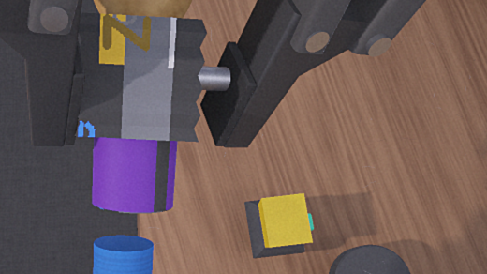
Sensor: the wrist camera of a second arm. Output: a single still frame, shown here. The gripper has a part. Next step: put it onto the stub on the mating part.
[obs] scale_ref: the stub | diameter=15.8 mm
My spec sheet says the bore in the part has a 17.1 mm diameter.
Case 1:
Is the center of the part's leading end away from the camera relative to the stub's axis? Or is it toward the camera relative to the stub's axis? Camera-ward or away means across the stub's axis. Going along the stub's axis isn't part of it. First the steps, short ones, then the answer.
Leading end at (132, 204), stub at (123, 242)
Gap along the axis ≈ 11.0 mm
Pushed straight on, it lands at (131, 246)
Its miss has a component of 3.3 px toward the camera
Scale that way ≈ 1.07 px/mm
Offset = 3.3 / 1.07 = 3.1 mm
Answer: Toward
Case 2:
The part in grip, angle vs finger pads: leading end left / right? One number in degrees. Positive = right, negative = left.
-1
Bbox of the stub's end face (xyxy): [93, 235, 153, 251]
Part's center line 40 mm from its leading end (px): (140, 36)
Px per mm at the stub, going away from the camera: 1.0
